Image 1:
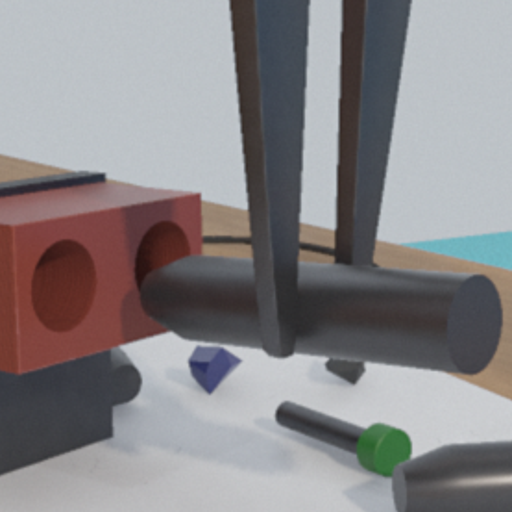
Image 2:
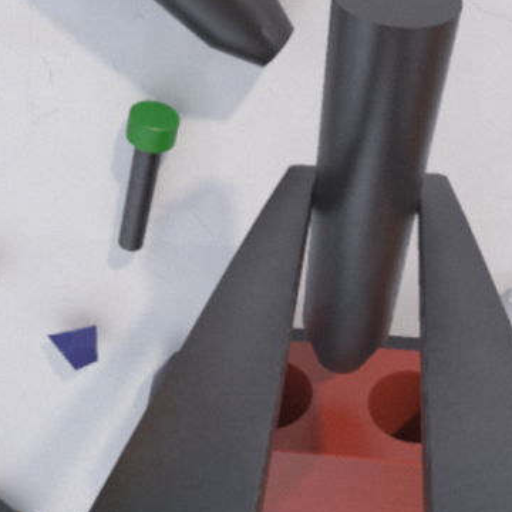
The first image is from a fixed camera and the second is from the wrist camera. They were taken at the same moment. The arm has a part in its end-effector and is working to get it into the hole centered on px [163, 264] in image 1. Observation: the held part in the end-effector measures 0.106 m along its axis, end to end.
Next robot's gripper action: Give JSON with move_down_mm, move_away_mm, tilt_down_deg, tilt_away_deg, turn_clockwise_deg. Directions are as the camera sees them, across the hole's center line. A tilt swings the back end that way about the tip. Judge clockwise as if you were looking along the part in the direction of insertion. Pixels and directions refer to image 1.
{"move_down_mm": -8.9, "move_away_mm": 19.0, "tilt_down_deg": 2, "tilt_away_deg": 4, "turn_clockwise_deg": 0}
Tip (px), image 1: (157, 294)
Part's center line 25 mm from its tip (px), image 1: (222, 300)
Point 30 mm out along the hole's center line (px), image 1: (242, 275)
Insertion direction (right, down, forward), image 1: [-0.78, -0.16, 0.61]
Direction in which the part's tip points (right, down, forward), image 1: [-0.73, -0.11, 0.67]
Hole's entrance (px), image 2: (268, 393)
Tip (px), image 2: (341, 353)
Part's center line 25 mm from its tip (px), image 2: (350, 294)
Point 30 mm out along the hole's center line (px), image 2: (265, 322)
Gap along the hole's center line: 15.4 mm
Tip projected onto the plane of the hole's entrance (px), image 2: (339, 388)
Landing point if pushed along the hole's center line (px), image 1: (117, 288)
